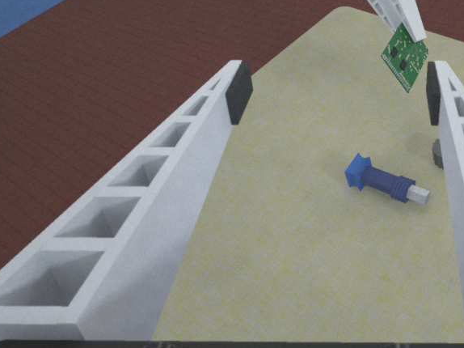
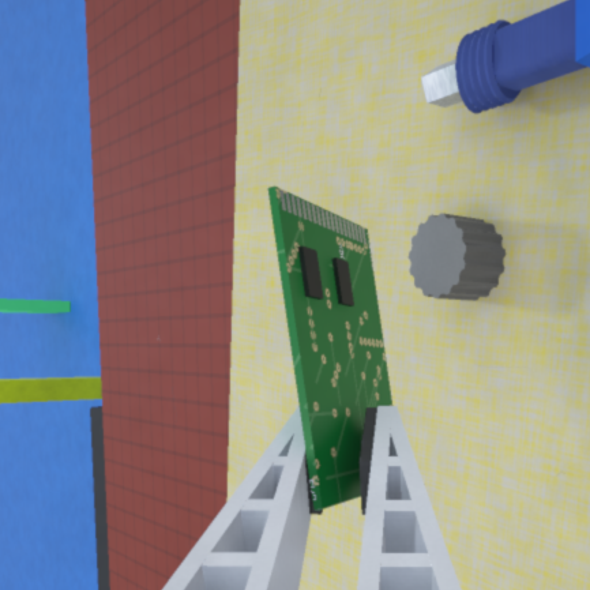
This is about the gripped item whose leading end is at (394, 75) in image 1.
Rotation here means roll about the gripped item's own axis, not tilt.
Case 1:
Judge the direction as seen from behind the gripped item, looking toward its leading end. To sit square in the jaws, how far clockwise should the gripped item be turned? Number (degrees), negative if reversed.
20
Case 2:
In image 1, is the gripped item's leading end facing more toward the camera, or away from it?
Toward
